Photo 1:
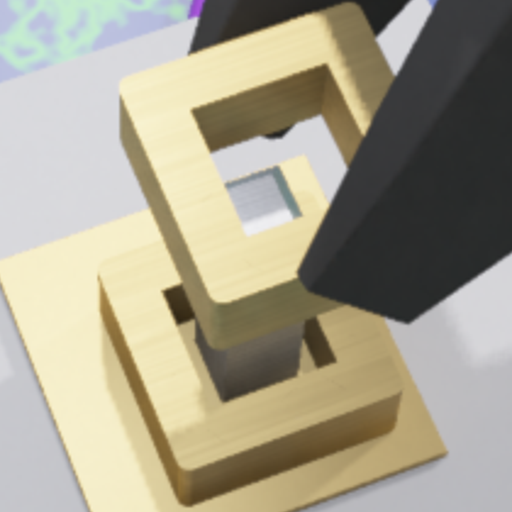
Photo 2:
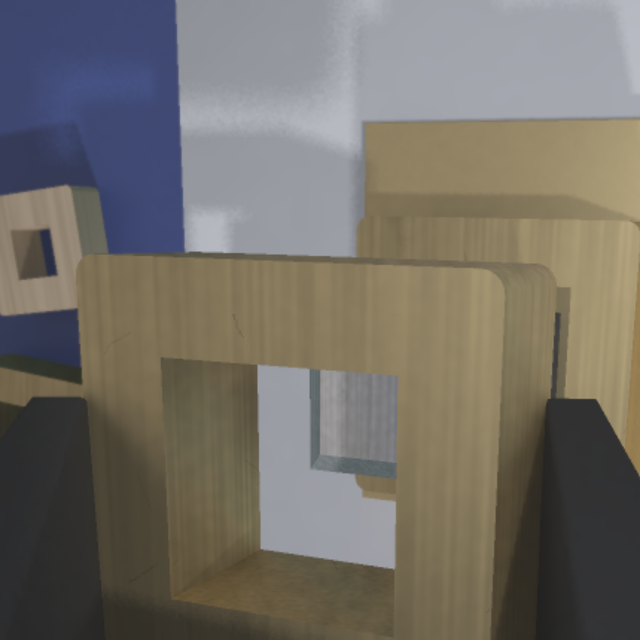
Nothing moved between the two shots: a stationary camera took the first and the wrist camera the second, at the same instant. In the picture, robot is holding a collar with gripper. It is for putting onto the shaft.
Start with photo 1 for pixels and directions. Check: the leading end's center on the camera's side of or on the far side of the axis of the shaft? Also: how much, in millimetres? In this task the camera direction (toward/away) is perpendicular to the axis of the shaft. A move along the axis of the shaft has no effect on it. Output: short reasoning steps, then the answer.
Photo 1: leading end at (283, 199), shaft at (256, 207)
Photo 2: leading end at (356, 458), shaft at (359, 415)
Let g be the gap along the axis, d the offset away from photo 1's camera, and s the offset to the right in photo 1
s ≈ 3.5 mm
In photo 1 it looks 1.4 mm out along the axis: 0.46 g + 0.89 d - 0.01 s = 1.4
In photo 2 it looks 1.6 mm out along the axis: 0.44 g - 0.57 d + 0.7 s = 1.6
Solving: g = 0.1 mm, d = 1.6 mm
Answer: Far side, 1.6 mm
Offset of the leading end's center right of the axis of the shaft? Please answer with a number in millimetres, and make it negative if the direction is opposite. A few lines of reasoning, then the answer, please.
Leading end at (283, 199), shaft at (256, 207)
Gap along the axis ≈ 0.2 mm
Pushed straight on, it lands at (283, 199)
Its miss has a component of 26.0 px right
Scale that way ≈ 7.51 px/mm
Offset = 26.0 / 7.51 = 3.5 mm
Answer: +3.5
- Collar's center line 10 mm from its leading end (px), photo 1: (286, 163)
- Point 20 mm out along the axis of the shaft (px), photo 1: (261, 135)
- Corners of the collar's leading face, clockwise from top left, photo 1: (116, 133), (349, 53), (456, 266), (212, 354)
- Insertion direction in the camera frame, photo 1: [0.03, 0.58, 0.81]
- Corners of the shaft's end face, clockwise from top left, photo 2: (319, 368), (401, 374), (399, 463), (319, 454)
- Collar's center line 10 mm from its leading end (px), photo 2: (303, 482)
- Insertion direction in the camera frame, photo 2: [0.36, -0.23, 0.90]
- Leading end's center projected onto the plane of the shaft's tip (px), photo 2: (357, 457)
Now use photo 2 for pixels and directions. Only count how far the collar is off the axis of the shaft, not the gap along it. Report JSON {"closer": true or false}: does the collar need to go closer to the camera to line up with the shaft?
{"closer": true}
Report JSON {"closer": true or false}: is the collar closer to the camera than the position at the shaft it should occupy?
{"closer": false}
